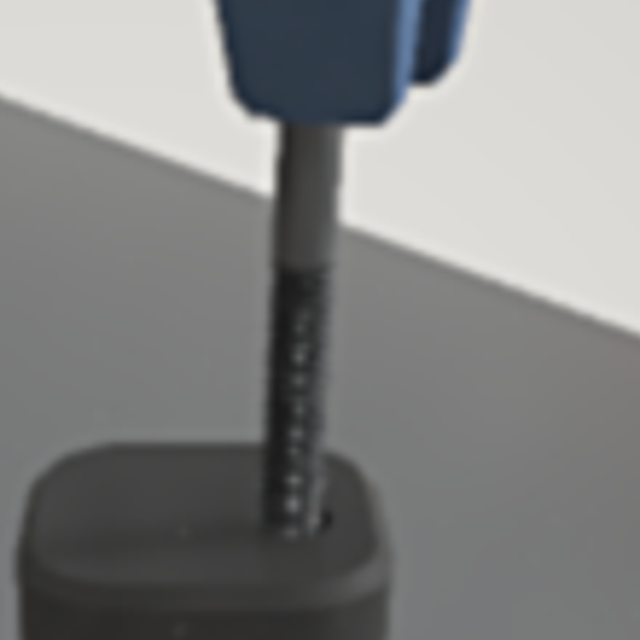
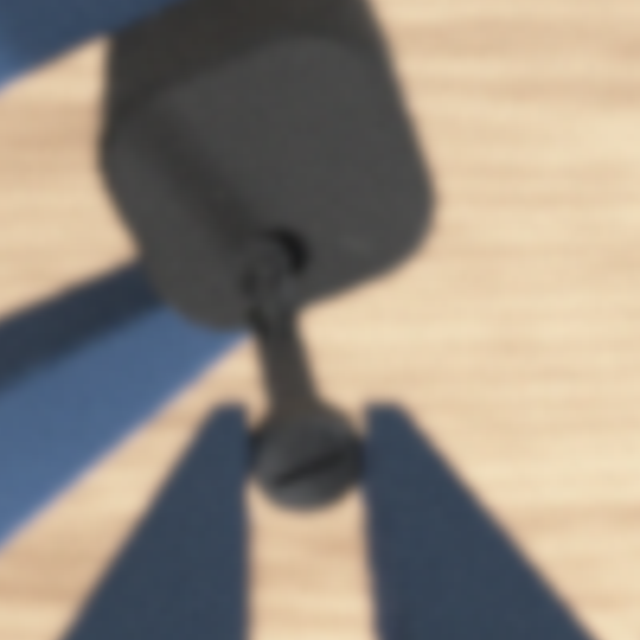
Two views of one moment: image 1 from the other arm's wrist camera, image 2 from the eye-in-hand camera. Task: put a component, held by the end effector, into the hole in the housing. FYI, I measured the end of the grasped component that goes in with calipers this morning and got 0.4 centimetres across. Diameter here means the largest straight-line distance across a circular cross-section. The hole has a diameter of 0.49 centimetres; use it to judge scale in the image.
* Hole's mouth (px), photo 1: [292, 517]
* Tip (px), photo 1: [287, 524]
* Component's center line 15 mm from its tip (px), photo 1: [301, 287]
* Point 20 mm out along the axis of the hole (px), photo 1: [305, 202]
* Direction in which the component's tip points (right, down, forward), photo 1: [-0.01, 0.90, 0.44]
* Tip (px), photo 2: [260, 260]
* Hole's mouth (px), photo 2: [279, 255]
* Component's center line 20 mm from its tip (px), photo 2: [289, 384]
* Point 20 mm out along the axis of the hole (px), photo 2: [296, 379]
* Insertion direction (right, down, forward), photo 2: [-0.01, -0.49, 0.87]
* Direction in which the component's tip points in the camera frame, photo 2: [-0.06, -0.49, 0.87]
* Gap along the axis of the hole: 0.2 mm
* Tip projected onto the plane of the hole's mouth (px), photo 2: [259, 259]
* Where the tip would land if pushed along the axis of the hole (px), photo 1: [287, 528]

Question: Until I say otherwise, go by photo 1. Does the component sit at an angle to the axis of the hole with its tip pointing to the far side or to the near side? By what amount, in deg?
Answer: 3 degrees to the near side

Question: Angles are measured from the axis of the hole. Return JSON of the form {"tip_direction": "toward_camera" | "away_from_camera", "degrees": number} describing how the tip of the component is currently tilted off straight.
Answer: {"tip_direction": "toward_camera", "degrees": 3}

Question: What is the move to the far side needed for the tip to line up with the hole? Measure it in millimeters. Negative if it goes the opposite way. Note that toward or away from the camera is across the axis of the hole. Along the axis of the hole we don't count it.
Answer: +1.6

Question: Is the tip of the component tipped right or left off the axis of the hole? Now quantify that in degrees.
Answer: 1 degree left

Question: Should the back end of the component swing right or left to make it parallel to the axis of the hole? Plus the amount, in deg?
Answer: 1 degree left
